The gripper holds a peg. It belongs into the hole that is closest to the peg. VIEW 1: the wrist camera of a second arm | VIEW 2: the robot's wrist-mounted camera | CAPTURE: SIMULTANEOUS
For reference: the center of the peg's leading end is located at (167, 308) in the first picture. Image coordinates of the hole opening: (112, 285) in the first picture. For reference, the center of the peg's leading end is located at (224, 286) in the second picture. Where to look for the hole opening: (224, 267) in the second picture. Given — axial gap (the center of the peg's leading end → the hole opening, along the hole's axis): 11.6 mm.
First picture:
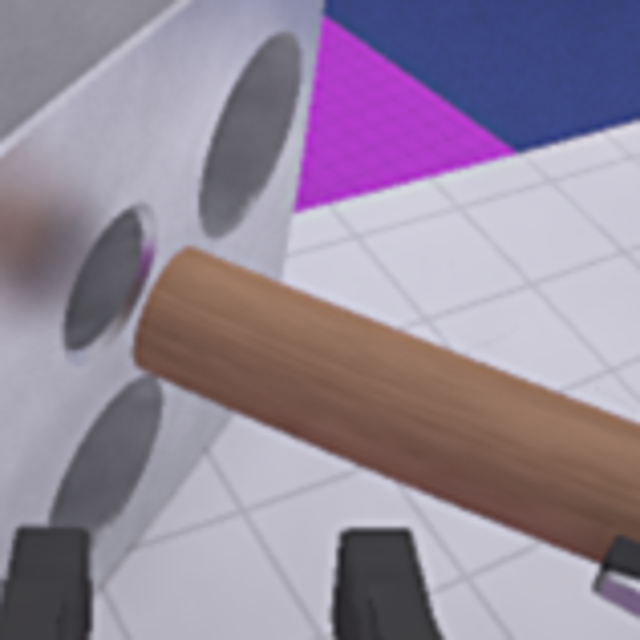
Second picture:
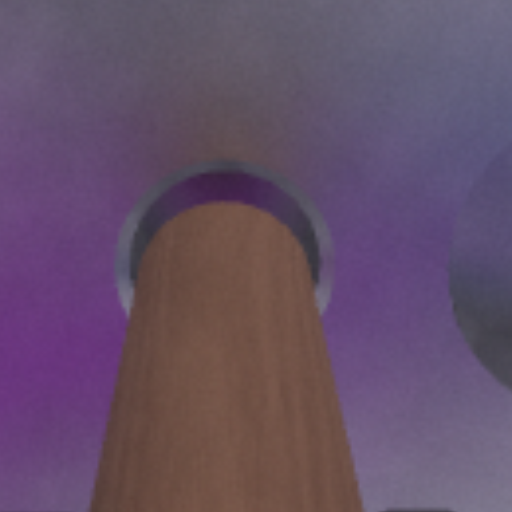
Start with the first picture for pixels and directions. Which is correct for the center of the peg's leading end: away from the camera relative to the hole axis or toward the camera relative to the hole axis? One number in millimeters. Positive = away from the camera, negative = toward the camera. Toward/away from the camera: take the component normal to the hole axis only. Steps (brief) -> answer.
The first picture: tip at (167, 308), hole at (112, 285)
The second picture: tip at (224, 286), hole at (224, 267)
Let g be the gap along the axis, d the offset away from the first picture's camera, and s the offset downward in the first picture
s ≈ -0.3 mm
In the first picture it looks 10.6 mm out along the axis: 0.93 g + 0.38 d = 10.6
In the second picture it looks -0.1 mm across the axis (right is positive): 0.68 d - 0.73 s = -0.1
Solving: g = 11.6 mm, d = -0.5 mm
So: -0.5
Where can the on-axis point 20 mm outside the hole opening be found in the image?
(208, 328)
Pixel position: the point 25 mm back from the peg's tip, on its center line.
(294, 362)
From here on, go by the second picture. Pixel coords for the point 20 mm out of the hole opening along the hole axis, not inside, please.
(224, 308)
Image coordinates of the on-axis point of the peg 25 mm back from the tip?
(224, 342)
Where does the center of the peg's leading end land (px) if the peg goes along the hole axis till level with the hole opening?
(224, 264)
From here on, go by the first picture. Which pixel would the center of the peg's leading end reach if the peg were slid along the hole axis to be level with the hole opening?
(111, 283)
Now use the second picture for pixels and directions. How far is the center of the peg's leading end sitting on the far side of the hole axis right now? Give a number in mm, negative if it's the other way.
-0.5
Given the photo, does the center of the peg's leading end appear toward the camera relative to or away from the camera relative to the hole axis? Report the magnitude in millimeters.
toward, 0.5 mm
